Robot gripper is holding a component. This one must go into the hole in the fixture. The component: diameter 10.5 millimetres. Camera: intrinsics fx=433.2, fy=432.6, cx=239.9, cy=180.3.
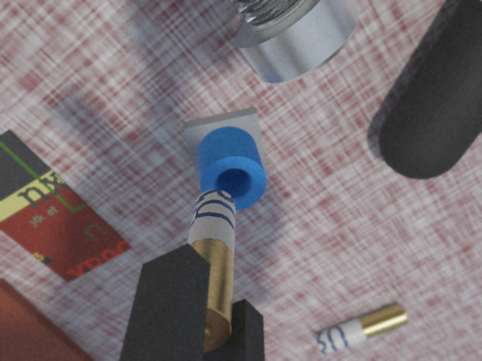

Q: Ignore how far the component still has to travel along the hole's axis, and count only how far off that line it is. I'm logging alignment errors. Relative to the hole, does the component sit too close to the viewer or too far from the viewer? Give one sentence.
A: It sits too close to the viewer.
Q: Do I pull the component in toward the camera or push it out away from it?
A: Push it out away from the camera, 6 mm.
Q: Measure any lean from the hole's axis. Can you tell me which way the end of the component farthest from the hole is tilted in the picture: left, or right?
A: Left
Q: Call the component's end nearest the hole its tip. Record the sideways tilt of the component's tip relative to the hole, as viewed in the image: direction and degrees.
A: Right, 6°
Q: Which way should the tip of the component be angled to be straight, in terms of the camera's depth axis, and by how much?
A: Toward the camera, 10°
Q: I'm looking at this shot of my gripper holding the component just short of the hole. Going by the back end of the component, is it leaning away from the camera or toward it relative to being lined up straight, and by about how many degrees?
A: Toward the camera, 10°
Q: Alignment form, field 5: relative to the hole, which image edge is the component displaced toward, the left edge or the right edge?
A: Left edge
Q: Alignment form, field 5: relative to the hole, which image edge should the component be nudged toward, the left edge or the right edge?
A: Right edge
